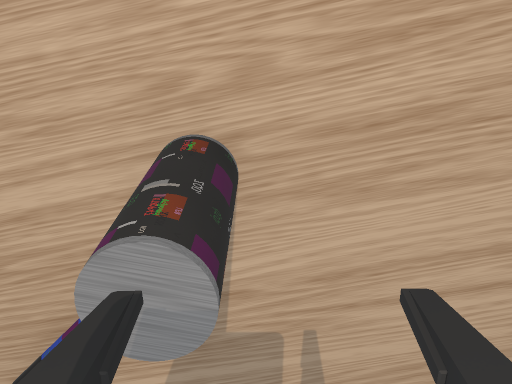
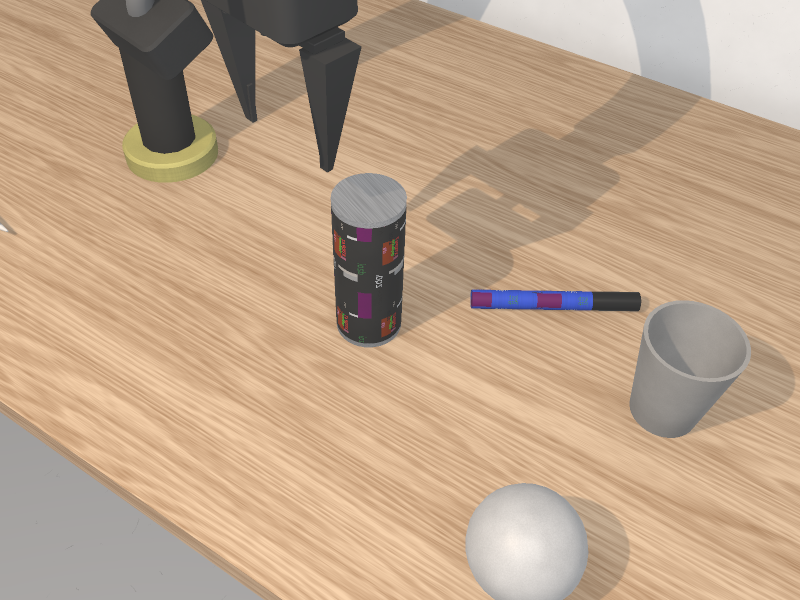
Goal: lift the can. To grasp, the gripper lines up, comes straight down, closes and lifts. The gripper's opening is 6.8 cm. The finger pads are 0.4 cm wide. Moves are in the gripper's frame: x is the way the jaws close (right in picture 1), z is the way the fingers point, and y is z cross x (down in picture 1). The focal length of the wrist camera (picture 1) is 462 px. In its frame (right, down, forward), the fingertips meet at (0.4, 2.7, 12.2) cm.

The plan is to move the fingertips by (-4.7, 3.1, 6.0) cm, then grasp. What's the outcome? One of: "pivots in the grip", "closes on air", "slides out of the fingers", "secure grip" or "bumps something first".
secure grip

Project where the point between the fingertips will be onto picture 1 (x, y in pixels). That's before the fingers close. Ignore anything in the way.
(157, 271)

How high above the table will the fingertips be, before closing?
11.1 cm

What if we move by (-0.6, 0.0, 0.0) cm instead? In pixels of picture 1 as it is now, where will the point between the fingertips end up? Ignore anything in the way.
(247, 295)

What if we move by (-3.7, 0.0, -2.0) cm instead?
(108, 347)

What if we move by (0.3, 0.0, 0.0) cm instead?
(282, 295)
